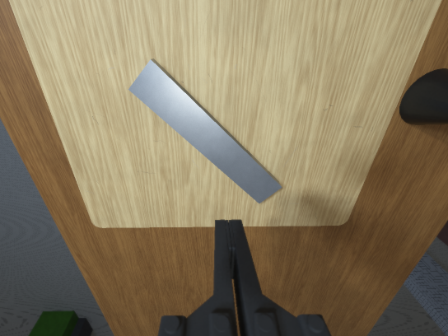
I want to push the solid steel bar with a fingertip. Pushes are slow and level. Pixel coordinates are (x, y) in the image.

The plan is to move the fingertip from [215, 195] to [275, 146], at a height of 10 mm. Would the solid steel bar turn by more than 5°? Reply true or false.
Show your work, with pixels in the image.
In the image, it goes mostly right.
The center of mass is at [214, 141].
The push's line passes below the center of mass.
Pushing right, below the center of mass, turns it counterclockwise.
Answer: true
